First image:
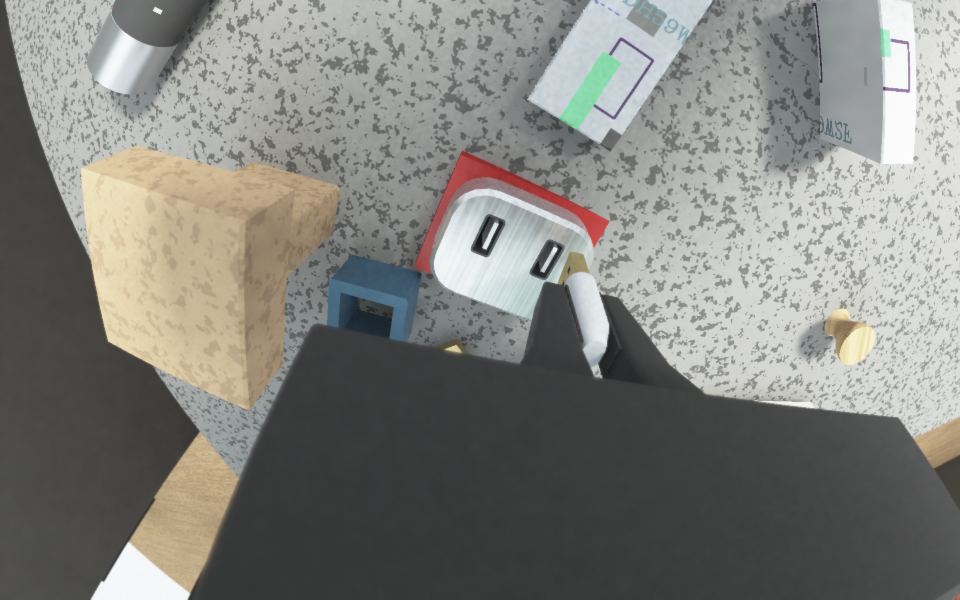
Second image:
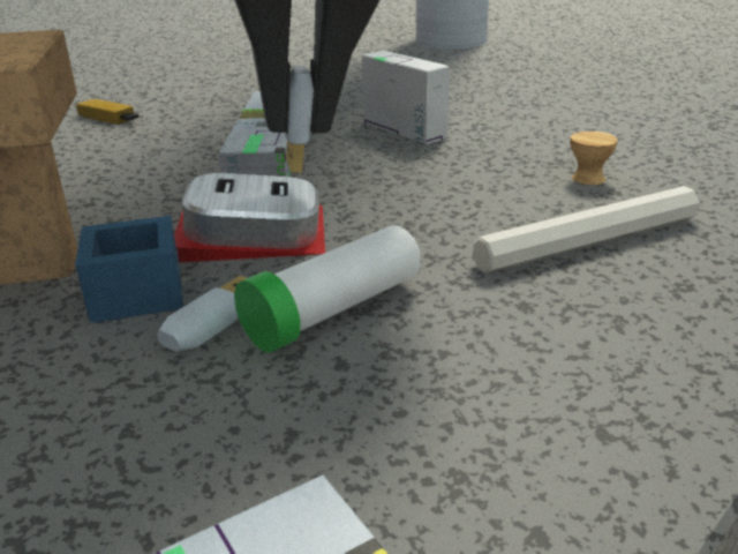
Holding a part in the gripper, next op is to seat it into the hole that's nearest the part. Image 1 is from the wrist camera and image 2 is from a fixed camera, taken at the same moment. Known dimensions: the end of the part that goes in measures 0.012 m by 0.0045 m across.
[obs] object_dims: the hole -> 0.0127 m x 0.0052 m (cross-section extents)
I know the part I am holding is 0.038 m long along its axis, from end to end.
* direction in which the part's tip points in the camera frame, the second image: [-0.13, 0.83, 0.54]
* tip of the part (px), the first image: [570, 268]
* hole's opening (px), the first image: [546, 260]
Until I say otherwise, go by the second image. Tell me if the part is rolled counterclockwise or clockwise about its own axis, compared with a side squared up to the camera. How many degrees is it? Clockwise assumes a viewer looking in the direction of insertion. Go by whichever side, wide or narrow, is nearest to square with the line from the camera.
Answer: counterclockwise, 11 deg
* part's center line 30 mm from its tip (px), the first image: [586, 333]
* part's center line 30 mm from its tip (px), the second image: [299, 90]
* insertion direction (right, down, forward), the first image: [0.00, -0.54, 0.84]
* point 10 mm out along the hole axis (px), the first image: [550, 275]
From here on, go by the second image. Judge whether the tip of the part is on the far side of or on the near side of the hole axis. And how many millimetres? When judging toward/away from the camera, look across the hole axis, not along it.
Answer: far side, 3.9 mm
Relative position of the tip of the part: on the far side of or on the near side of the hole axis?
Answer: far side
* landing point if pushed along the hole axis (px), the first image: [566, 256]
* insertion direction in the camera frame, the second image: [-0.09, 0.87, 0.48]
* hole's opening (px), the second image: [279, 188]
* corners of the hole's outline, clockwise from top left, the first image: [548, 240], [563, 247], [544, 278], [530, 273]
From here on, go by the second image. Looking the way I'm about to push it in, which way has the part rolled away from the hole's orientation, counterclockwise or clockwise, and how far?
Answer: Counterclockwise, 10°.
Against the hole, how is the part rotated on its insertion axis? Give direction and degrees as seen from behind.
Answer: Anticlockwise 10°
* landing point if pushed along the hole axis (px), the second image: [293, 185]
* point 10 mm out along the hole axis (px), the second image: [280, 164]
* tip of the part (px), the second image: [293, 166]
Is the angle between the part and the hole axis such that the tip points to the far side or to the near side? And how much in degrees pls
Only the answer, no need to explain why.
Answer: far side, 4 deg
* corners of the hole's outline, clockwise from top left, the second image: [273, 182], [286, 182], [286, 195], [272, 194]
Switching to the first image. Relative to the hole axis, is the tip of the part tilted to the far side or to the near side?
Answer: near side
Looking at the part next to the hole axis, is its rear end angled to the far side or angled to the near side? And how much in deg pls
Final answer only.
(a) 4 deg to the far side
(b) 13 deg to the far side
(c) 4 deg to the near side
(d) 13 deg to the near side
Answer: a
